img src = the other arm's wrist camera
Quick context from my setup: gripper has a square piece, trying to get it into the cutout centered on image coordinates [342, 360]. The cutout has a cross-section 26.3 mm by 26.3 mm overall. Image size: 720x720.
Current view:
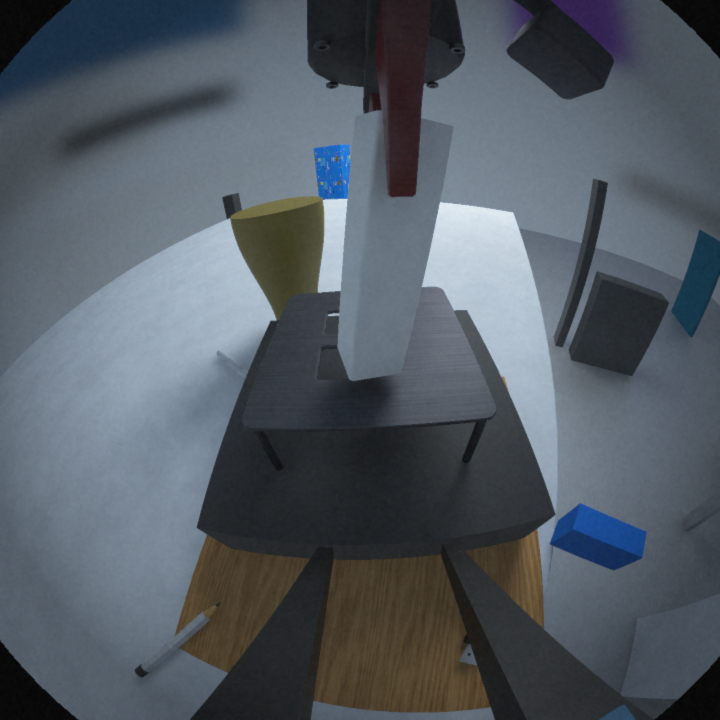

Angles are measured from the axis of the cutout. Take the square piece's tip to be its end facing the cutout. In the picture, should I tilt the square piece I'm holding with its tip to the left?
No

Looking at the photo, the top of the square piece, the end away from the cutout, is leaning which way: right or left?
right

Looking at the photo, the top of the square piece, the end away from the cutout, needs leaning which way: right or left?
left

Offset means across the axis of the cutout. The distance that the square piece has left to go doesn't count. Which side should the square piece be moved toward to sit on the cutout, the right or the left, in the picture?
left

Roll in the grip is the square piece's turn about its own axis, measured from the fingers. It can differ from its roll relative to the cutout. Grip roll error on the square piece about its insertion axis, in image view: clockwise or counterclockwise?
counterclockwise

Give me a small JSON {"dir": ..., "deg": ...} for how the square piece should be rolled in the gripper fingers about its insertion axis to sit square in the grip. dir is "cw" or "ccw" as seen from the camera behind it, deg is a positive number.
{"dir": "cw", "deg": 18}

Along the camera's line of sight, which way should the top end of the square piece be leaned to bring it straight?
Away from the camera

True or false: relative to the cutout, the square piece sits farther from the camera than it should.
False

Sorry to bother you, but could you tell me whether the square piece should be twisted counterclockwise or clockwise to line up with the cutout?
Clockwise

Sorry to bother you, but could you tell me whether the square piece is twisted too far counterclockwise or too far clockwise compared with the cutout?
Counterclockwise

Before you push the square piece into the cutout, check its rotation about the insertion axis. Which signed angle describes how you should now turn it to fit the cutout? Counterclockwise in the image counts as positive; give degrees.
-17°
